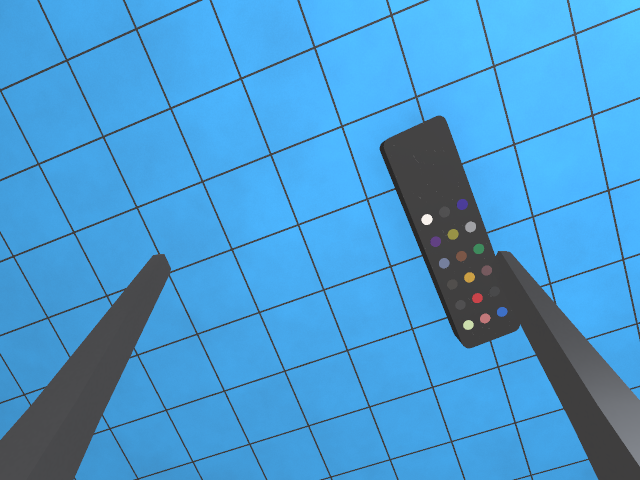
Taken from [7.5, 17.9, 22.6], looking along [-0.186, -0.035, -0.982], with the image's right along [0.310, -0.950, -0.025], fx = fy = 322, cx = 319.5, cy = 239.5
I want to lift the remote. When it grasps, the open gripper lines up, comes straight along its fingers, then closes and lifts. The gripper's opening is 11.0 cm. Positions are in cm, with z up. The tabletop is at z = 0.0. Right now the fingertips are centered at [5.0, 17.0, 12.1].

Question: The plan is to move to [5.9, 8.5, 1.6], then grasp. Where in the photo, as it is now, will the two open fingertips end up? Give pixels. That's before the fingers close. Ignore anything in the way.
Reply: [371, 247] and [540, 246]

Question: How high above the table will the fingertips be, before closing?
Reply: 1.6 cm

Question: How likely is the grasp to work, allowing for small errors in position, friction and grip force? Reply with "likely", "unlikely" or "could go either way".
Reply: unlikely
